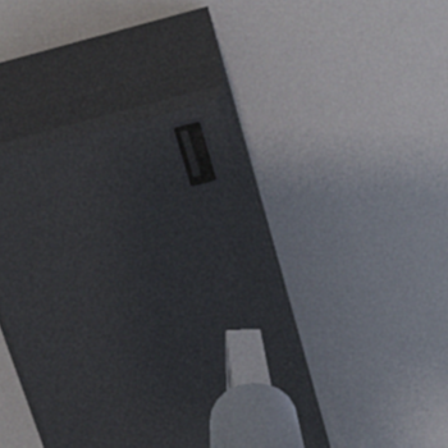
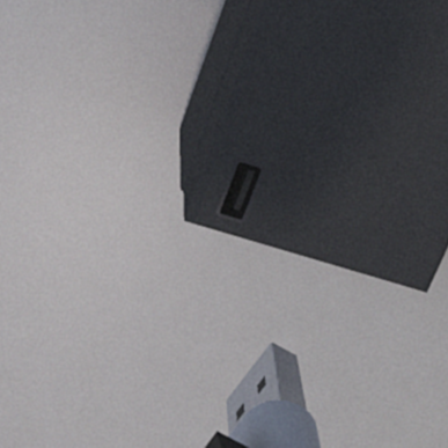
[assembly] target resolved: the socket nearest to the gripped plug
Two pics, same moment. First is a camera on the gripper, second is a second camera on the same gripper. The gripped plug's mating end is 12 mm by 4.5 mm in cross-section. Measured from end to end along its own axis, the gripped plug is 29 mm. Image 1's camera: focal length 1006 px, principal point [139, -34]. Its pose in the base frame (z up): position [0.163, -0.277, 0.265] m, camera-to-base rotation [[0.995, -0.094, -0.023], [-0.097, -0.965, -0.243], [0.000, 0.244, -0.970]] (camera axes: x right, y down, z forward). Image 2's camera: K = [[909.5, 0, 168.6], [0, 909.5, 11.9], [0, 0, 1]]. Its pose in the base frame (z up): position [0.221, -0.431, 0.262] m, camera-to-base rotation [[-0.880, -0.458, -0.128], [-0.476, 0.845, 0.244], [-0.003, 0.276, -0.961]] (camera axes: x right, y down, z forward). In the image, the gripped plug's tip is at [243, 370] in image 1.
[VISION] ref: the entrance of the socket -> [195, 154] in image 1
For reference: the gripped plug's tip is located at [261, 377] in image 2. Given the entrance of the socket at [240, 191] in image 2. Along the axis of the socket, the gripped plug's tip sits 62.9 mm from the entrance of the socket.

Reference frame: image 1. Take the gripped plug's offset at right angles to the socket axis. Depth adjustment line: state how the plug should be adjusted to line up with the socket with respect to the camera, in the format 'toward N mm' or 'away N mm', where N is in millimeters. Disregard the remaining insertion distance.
toward 1.8 mm

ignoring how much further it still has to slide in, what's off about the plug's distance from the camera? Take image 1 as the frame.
it's too far

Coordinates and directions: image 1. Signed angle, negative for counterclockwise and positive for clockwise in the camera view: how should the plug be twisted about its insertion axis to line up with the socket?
-14°

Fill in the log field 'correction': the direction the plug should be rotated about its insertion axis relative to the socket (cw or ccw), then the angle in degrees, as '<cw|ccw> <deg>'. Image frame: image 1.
ccw 14

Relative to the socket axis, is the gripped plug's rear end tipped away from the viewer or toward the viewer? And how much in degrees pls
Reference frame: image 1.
1 deg toward

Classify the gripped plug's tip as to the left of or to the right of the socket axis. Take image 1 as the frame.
Right
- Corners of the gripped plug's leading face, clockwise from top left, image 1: [225, 329], [260, 328], [261, 410], [226, 411]
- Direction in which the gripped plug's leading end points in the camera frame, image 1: [0.00, -0.22, 0.97]
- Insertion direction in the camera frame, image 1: [0.00, -0.24, 0.97]
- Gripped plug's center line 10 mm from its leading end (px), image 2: [267, 428]
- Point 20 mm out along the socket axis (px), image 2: [248, 240]
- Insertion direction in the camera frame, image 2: [0.00, -0.28, 0.96]
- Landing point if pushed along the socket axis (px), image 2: [233, 179]
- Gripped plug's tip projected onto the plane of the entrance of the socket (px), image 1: [210, 160]
